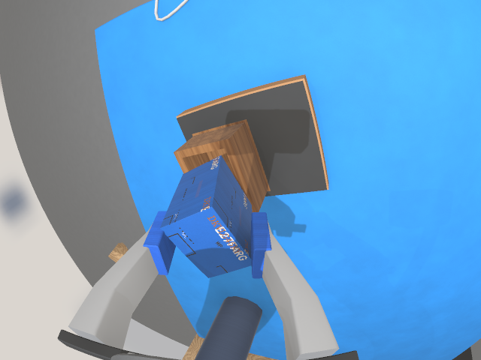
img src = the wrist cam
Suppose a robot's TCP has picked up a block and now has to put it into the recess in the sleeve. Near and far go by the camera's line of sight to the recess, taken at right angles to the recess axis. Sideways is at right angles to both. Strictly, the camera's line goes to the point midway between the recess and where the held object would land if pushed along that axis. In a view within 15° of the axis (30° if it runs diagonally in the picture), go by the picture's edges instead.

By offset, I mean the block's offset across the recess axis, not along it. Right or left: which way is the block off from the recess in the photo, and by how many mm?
Right, 4.9 mm
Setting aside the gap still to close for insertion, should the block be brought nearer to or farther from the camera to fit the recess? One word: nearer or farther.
farther
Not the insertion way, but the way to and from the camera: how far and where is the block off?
6.0 mm too close to the camera
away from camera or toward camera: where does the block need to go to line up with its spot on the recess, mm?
away from camera, 6.0 mm
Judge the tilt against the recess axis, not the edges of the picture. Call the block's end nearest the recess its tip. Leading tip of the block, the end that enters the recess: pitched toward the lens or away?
Away
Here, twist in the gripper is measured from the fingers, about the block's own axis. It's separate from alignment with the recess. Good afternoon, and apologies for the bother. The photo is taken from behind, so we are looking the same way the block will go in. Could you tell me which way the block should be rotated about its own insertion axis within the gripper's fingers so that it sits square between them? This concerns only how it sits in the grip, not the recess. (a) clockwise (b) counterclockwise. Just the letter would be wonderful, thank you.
a
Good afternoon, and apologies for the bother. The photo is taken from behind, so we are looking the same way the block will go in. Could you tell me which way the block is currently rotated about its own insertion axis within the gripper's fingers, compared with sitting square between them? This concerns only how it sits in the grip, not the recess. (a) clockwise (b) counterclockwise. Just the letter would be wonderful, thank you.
b
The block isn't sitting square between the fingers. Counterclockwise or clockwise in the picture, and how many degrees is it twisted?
Counterclockwise, 27.3°
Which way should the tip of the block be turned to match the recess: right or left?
Right
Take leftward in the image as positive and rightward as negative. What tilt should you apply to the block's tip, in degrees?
-13.5°
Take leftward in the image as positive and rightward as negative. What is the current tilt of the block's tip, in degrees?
13.5°
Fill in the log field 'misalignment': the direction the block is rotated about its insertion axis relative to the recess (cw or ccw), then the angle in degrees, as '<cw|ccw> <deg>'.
ccw 7.8
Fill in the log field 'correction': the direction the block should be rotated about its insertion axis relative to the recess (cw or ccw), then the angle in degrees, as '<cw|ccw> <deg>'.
cw 7.8
